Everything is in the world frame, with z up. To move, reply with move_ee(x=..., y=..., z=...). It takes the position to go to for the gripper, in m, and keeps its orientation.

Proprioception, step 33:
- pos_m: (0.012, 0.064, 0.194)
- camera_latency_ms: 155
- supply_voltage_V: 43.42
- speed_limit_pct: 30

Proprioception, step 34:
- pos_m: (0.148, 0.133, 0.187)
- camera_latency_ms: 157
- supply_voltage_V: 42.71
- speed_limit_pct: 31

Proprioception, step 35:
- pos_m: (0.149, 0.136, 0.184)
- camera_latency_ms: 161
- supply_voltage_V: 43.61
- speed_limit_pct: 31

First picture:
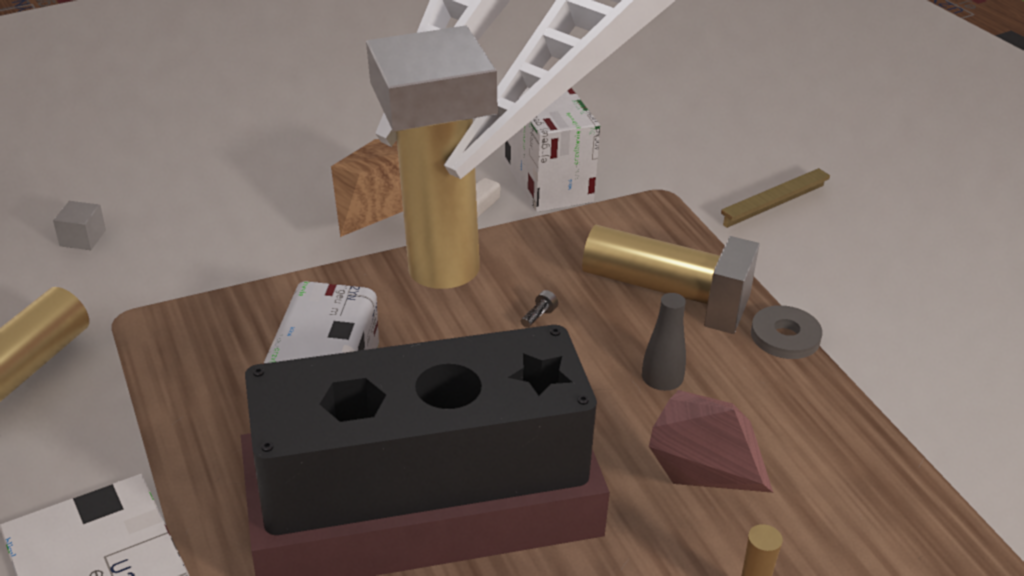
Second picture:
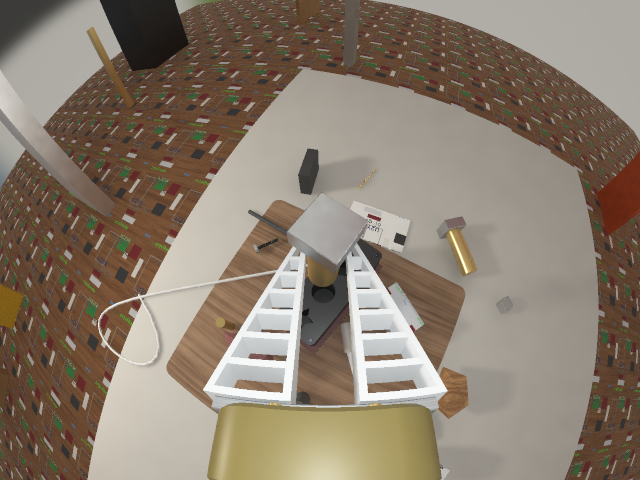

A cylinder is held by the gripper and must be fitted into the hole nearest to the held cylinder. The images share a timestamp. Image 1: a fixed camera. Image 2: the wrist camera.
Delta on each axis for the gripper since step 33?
(0.137, 0.072, -0.010)
